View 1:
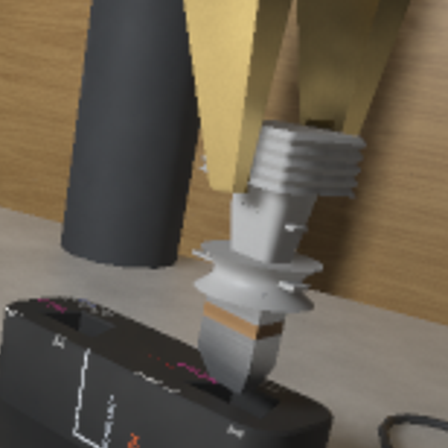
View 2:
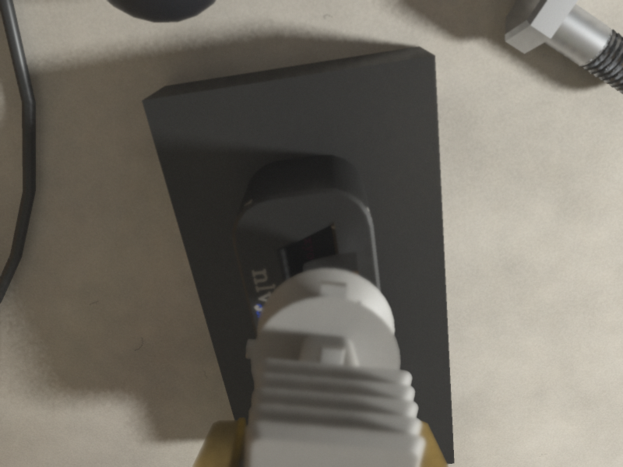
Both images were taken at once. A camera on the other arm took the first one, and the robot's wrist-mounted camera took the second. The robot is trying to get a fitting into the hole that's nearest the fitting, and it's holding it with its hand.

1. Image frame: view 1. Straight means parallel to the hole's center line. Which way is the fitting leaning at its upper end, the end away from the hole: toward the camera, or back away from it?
Back away from it

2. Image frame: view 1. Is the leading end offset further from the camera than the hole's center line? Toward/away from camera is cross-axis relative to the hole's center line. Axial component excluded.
no

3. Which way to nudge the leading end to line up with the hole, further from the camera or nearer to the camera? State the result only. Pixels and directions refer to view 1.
further

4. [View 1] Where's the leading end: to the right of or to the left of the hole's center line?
left

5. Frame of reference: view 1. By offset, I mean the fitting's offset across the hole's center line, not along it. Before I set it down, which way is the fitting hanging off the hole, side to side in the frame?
Left

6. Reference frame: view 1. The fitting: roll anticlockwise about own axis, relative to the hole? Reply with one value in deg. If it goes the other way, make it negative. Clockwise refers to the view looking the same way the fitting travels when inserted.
-14
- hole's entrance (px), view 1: (239, 394)
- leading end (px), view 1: (235, 385)
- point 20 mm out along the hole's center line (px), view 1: (254, 318)
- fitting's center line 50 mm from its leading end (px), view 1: (275, 180)
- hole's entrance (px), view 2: (311, 273)
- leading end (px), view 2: (326, 274)
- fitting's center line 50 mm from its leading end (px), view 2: (324, 445)
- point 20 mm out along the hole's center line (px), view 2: (310, 320)
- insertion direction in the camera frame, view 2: [0.01, -0.43, 0.90]
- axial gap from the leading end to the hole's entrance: 3.5 mm
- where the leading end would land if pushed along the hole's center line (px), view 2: (325, 267)
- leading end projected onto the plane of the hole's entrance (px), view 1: (232, 398)
